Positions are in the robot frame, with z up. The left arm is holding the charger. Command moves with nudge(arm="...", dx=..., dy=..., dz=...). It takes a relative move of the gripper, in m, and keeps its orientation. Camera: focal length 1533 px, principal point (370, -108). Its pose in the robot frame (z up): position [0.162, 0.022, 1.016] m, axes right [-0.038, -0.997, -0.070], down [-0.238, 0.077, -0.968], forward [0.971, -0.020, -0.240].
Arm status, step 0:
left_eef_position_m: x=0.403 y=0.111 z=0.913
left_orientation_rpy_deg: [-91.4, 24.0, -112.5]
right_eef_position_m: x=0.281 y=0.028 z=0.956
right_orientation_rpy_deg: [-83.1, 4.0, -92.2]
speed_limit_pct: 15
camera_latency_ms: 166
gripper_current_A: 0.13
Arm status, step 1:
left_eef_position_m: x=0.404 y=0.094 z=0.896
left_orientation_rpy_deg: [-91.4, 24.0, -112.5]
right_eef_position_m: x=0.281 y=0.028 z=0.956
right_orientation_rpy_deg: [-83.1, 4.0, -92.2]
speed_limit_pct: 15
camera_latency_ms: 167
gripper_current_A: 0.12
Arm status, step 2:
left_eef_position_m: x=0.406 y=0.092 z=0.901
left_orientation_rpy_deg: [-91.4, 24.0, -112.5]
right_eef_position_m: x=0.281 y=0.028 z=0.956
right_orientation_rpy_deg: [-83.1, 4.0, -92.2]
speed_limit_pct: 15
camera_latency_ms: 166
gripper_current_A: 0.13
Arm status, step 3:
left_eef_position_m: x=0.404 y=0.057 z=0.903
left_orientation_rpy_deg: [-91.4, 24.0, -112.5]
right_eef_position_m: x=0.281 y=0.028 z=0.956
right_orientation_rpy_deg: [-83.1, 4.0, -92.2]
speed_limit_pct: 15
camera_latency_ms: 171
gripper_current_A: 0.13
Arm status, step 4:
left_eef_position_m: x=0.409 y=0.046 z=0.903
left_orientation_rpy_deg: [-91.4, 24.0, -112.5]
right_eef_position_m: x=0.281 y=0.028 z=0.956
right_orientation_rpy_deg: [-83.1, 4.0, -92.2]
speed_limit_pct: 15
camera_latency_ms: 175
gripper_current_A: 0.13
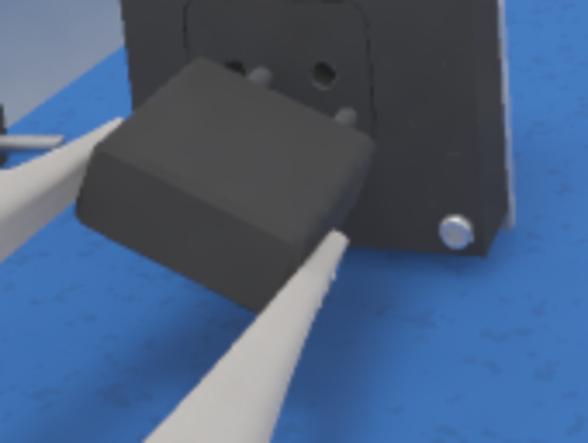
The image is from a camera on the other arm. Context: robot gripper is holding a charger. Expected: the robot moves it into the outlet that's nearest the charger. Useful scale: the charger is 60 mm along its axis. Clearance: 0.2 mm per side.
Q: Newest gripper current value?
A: 0.13 A
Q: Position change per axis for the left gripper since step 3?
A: x=0.005 y=-0.011 z=0.000
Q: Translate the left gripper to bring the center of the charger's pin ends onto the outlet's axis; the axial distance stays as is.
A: nudge(arm="left", dx=0.002, dy=0.006, dz=0.004)
